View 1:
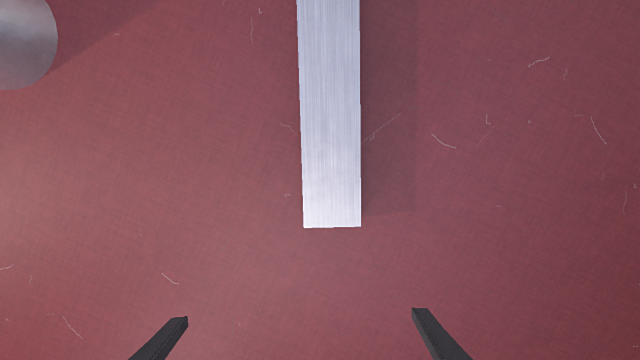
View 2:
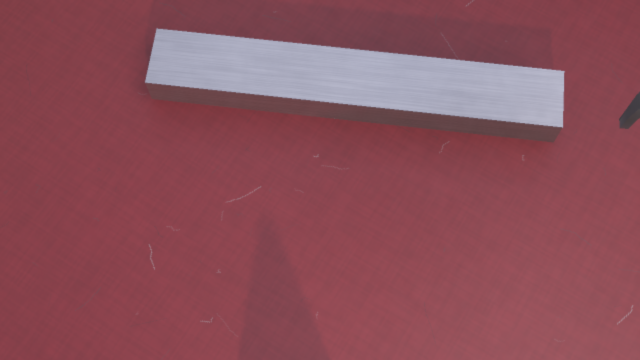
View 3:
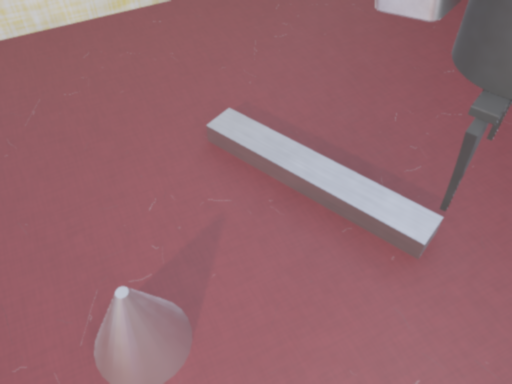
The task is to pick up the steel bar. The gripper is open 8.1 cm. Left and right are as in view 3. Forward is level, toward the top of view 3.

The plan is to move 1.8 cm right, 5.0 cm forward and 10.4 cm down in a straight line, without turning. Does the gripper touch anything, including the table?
Yes
